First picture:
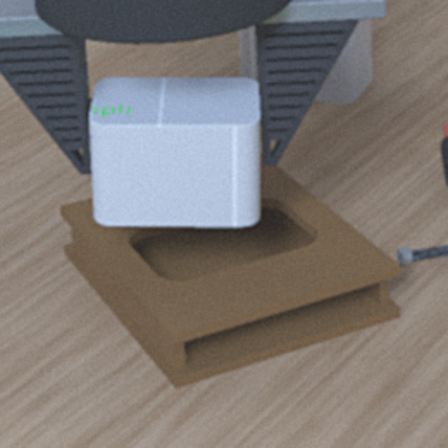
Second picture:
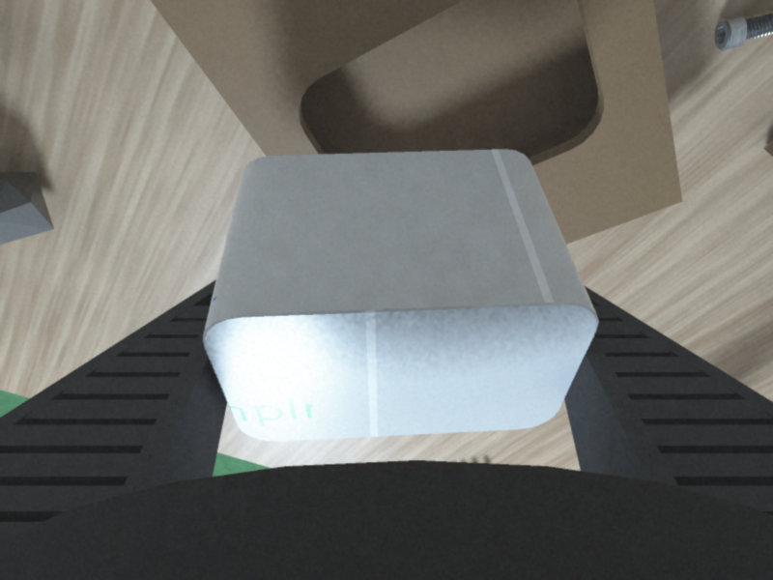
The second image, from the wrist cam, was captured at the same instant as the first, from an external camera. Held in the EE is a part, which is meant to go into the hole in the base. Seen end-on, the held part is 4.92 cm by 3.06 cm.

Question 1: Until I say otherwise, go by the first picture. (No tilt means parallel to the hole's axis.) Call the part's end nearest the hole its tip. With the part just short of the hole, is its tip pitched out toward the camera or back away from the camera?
Back away from the camera
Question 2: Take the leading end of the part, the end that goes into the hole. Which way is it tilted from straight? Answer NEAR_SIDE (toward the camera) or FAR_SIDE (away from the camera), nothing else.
FAR_SIDE
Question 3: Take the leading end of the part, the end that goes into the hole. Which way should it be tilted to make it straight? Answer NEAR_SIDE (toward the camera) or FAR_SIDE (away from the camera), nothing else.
NEAR_SIDE
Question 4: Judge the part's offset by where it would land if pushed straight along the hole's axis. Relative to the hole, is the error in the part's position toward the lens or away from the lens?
Toward the lens
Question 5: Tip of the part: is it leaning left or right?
Left.
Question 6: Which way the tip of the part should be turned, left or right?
It should be turned to the right.
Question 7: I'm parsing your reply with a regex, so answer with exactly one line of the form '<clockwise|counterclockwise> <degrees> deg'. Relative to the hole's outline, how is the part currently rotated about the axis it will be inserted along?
clockwise 27 deg
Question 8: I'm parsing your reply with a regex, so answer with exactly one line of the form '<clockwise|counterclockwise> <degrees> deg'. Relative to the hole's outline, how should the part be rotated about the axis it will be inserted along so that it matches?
counterclockwise 27 deg
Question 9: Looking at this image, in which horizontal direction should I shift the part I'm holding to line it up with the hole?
To the right.
